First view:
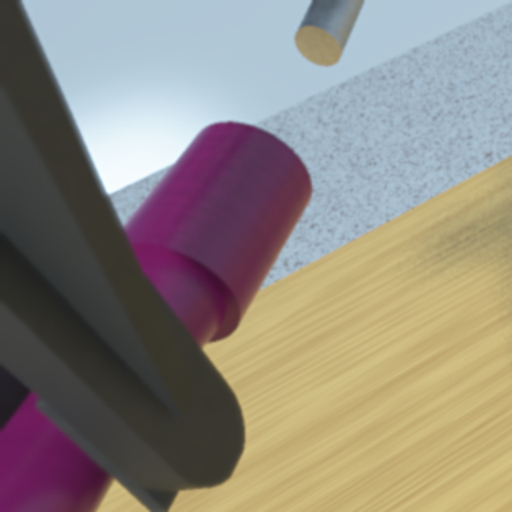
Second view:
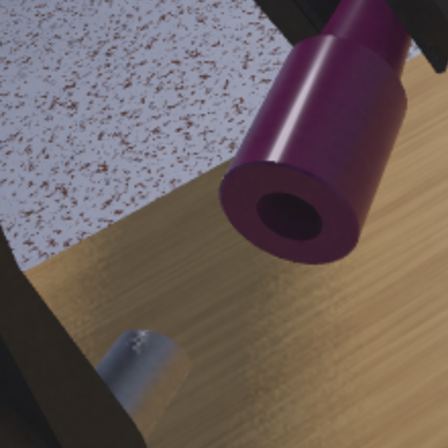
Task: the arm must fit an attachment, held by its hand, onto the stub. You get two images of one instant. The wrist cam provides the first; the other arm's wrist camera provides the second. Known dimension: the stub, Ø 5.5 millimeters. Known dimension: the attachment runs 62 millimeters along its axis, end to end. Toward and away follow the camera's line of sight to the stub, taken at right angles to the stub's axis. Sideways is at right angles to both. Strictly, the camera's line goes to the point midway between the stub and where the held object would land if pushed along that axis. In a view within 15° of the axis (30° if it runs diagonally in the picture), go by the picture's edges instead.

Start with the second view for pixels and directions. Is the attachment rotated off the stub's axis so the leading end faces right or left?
Right
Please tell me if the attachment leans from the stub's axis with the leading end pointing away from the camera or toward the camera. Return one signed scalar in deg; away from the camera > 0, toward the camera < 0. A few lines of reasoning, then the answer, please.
Leading end at (289,217)
30 mm back along its center line: (361,56)
If it were straight, that would be at (377,82)
The difference has a component of 12.0 px toward the camera
At about 7.13 px/mm, that's 12.0 / 7.13 = 1.7 mm
Its back end leans asin(1.7 / 30) = 3° that way, so its leading end points away from the camera
So: 3
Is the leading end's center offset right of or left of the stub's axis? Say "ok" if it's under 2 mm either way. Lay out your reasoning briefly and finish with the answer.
Leading end at (289,217), stub at (154,355)
Gap along the axis ≈ 23.1 mm
Pushed straight on, it lands at (194,363)
Its miss has a component of 38.1 px right
Scale that way ≈ 14.07 px/mm
Offset = 38.1 / 14.07 = 2.7 mm
So: Right
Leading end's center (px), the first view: (254,170)
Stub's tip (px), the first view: (317,46)
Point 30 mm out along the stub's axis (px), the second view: (280,174)
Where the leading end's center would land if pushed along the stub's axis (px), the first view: (305,61)
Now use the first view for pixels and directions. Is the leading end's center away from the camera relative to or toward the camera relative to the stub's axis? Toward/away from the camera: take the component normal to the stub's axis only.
Away
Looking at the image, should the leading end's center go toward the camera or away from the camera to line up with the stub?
Toward
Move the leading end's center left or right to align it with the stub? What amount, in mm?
Right, 0.5 mm
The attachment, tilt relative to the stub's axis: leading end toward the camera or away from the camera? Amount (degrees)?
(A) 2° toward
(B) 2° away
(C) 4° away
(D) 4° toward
C
